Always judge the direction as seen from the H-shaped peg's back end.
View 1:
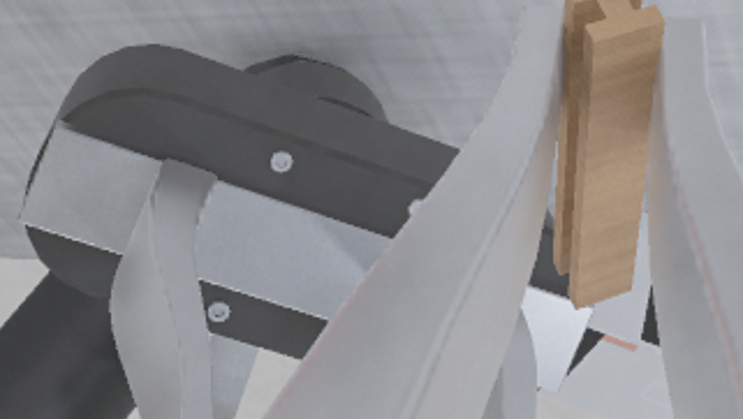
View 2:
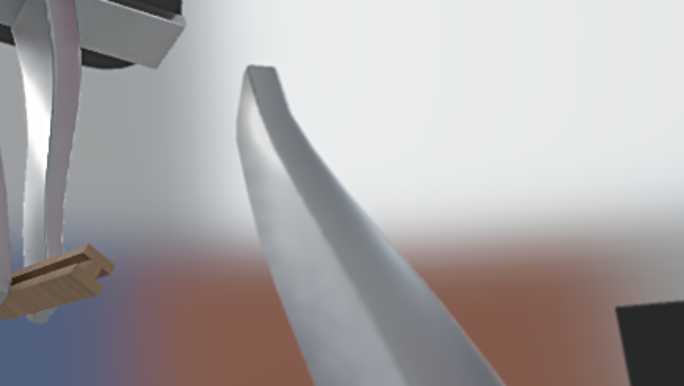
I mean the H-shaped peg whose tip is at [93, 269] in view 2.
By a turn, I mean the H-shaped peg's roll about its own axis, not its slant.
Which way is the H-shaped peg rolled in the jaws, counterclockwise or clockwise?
Counterclockwise
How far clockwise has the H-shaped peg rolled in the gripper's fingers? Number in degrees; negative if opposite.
-27
